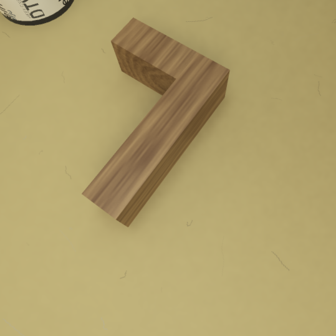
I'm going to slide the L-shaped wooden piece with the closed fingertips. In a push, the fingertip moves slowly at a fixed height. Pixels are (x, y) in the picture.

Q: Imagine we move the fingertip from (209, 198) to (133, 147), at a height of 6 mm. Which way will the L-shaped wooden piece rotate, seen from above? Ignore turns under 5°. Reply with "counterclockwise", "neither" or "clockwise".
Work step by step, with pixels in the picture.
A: In the picture, it goes mostly left.
The center of mass is at (161, 112). Projected to the push's height, it's at (162, 119).
The push's line passes below the center of mass.
Pushing left, below the center of mass, turns it clockwise.
Answer: clockwise
